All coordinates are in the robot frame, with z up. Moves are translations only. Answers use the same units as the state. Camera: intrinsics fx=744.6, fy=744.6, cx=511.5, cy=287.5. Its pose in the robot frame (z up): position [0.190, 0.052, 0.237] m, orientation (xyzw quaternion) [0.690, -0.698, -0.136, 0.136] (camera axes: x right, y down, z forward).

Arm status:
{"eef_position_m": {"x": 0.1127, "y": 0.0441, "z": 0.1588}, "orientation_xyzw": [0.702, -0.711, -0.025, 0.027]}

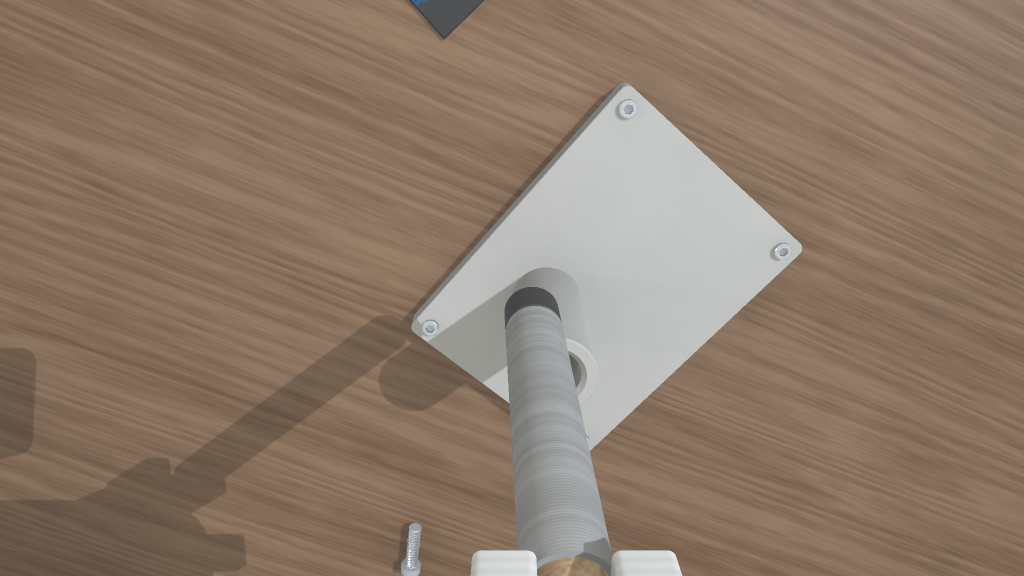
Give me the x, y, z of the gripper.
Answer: {"x": 0.1127, "y": 0.0441, "z": 0.1588}

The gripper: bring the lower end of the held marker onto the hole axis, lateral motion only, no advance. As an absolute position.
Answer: {"x": 0.0928, "y": 0.0378, "z": 0.1588}

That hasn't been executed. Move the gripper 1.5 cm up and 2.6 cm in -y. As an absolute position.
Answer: {"x": 0.1127, "y": 0.0181, "z": 0.1738}
